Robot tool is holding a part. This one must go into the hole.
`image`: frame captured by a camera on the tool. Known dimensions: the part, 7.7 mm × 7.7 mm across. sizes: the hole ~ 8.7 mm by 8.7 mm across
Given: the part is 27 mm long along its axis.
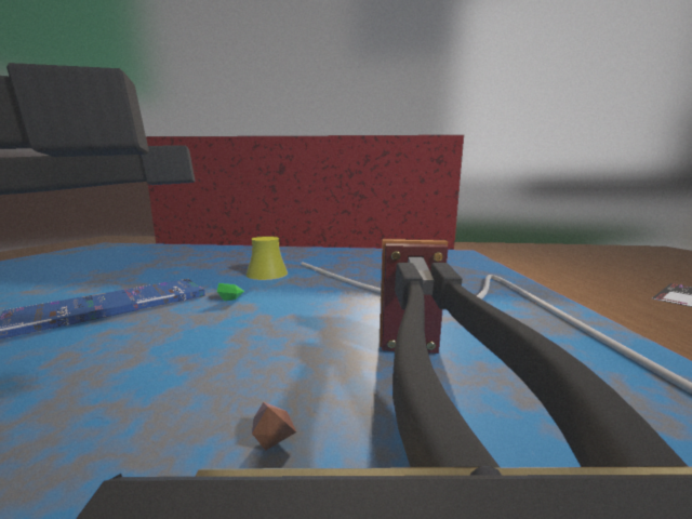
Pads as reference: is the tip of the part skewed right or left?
Right
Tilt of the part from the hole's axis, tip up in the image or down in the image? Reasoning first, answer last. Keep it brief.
Tip at (415, 263)
20 mm back along its center line: (421, 280)
If it were straight, that would be at (421, 273)
The difference has a component of 7.0 px down in the image
At about 2.0 px/mm, that's 7.0 / 2.0 = 3.5 mm
Its rear end leans asin(3.5 / 20) = 10° that way, so its tip points up in the image
Answer: Up
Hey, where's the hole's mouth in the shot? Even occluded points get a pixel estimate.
(415, 263)
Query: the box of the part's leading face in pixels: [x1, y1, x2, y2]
[407, 257, 422, 270]
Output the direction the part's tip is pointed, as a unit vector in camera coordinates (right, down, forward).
[0.06, -0.38, 0.92]
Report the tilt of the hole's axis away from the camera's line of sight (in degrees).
16°
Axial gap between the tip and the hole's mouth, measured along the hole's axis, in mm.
0.9 mm
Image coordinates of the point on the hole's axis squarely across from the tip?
(415, 263)
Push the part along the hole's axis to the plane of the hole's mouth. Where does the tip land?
(414, 263)
